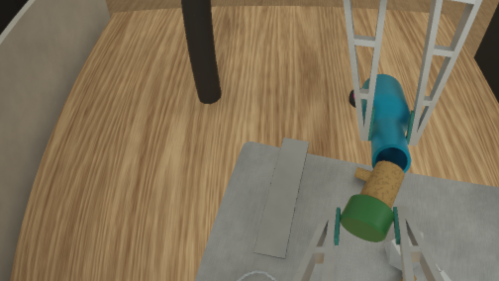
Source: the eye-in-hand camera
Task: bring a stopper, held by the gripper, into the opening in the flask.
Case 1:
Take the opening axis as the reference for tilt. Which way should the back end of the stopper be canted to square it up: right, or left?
It should be canted right.
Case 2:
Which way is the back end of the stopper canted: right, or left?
It's canted left.
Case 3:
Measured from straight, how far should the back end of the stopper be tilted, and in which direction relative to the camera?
23°, toward the camera
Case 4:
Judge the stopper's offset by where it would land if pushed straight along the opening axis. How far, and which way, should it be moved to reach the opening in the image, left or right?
1.3 mm right
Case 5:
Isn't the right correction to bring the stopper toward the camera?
Yes
